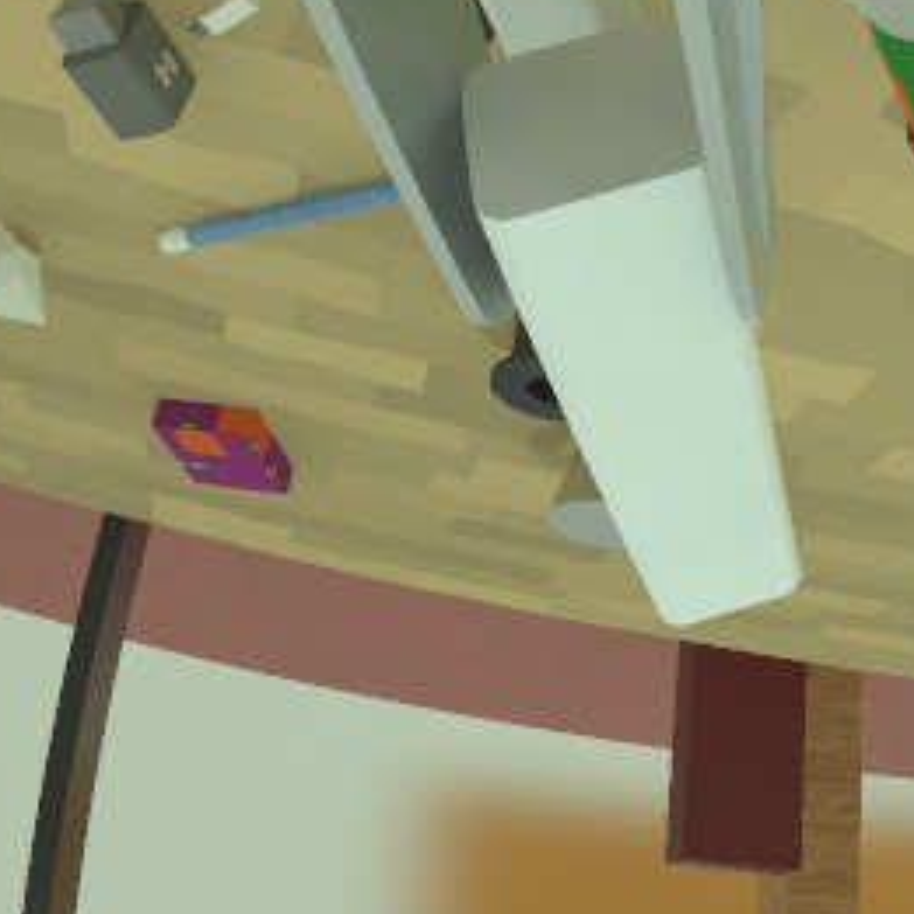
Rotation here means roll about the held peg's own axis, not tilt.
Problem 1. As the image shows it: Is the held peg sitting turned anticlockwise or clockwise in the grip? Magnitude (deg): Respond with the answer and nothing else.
anticlockwise, 19.1°
